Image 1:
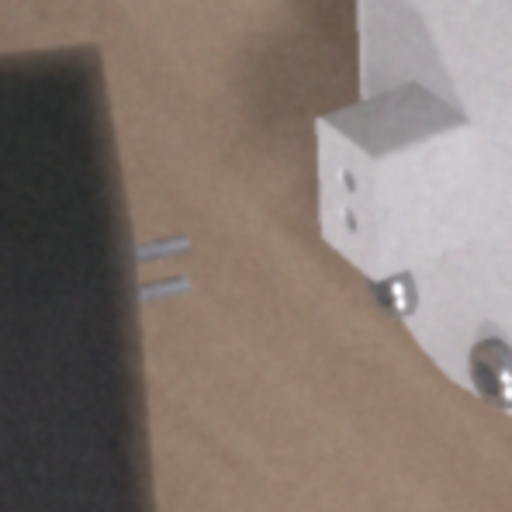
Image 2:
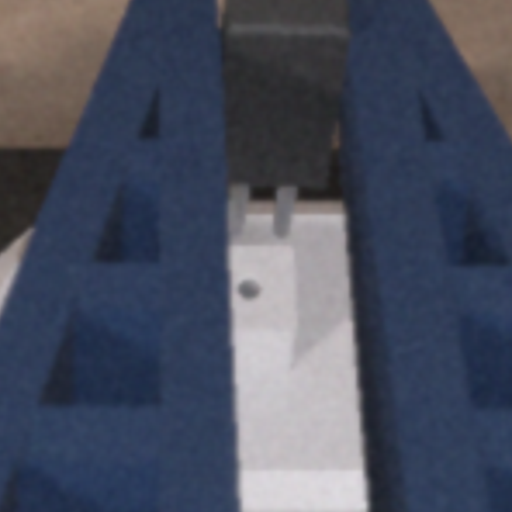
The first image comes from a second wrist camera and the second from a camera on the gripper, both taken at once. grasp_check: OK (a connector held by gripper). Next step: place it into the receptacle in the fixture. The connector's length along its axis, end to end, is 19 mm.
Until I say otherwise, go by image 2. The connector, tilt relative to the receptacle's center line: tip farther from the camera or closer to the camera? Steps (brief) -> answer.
If it were straight, the connector would be seen about 26° from end-on
It's seen about 36° from end-on
Its back end leans 36 - 26 = 10° farther from the camera, so its tip points closer to the camera
=> closer
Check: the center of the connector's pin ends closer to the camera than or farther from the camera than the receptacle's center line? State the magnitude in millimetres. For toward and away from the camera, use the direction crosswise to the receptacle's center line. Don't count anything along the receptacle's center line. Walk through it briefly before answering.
Image 2: tip at (258, 230), receptacle at (227, 287)
Image 1: tip at (186, 262), receptacle at (347, 199)
Let g be the gap along the axis, d the offset away from image 2's camera, and s the offset to the right in image 2
s ≈ 1.4 mm
In image 2 it looks 3.2 mm out along the axis: 0.42 g + 0.91 d - 0.01 s = 3.2
In image 1 it looks 8.8 mm out along the axis: 0.89 g + 0.32 d - 0.32 s = 8.8
Solving: g = 10.9 mm, d = -1.5 mm
=> closer, 1.5 mm
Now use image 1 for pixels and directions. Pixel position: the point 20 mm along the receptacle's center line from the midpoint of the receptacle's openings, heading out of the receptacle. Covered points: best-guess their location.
(18, 327)
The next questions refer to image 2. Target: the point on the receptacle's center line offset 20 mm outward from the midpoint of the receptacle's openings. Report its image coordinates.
(241, 125)
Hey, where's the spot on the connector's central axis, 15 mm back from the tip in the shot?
(281, 55)
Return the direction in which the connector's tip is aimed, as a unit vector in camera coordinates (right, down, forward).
[-0.05, 0.66, 0.75]
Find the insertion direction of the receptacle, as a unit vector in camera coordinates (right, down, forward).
[-0.01, 0.52, 0.85]
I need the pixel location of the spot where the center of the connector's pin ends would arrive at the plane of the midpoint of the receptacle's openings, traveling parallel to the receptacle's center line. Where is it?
(249, 312)
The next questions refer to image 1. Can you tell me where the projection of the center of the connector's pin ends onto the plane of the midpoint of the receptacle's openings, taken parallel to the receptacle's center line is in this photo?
(363, 193)
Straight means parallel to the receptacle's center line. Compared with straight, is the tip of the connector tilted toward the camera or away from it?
The tip is tilted 6° toward the camera.
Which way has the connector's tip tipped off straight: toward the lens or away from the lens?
Toward the lens, by 6°.
